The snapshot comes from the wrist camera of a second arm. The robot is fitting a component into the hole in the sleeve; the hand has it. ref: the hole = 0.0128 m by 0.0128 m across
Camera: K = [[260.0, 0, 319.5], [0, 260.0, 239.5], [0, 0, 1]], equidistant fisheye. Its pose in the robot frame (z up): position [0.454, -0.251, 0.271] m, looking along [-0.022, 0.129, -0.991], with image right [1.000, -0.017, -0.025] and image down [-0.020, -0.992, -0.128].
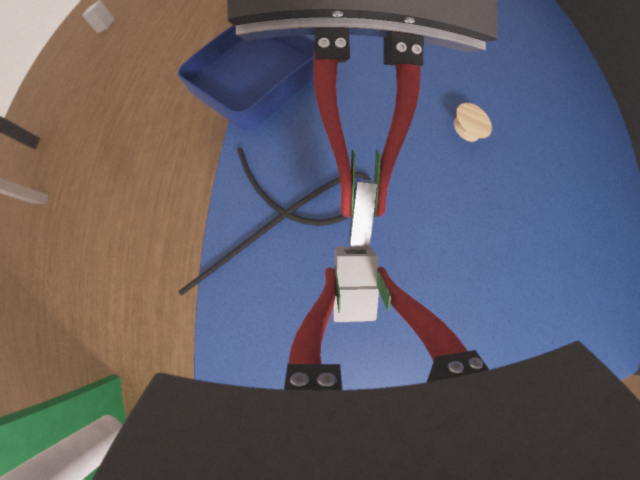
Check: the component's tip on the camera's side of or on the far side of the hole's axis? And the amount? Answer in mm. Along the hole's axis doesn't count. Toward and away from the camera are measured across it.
Unclear from this view: probably between 2 mm to the camera's side and 8 mm to the far side. I'd look again from closer, or from another side.
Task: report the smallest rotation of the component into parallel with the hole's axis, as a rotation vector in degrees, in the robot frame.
[-9, -1, 4]
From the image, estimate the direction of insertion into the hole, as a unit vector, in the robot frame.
[-0.02, -0.94, -0.35]
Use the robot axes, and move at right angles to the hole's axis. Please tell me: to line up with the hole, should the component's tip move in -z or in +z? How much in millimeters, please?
Hard to tell from this view: somewhere between 5 mm -z and 5 mm +z. I'd look again from closer, or from another side.
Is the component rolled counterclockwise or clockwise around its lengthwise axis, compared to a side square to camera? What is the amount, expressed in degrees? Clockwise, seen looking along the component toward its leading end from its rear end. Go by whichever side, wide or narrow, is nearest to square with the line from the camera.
Counterclockwise, 11 deg
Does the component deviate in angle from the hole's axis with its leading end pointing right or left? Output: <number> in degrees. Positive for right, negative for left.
-5
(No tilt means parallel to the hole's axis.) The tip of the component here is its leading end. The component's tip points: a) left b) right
a
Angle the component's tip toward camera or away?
toward
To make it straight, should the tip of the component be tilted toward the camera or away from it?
The tip should be tilted 9° toward the camera.
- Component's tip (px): [357, 246]
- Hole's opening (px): [355, 251]
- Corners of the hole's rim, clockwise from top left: [344, 248], [363, 248], [366, 253], [346, 253]
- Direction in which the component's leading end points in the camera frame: [-0.06, 0.92, 0.38]
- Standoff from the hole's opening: 2 mm
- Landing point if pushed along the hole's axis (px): [357, 250]
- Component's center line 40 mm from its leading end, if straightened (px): [359, 184]
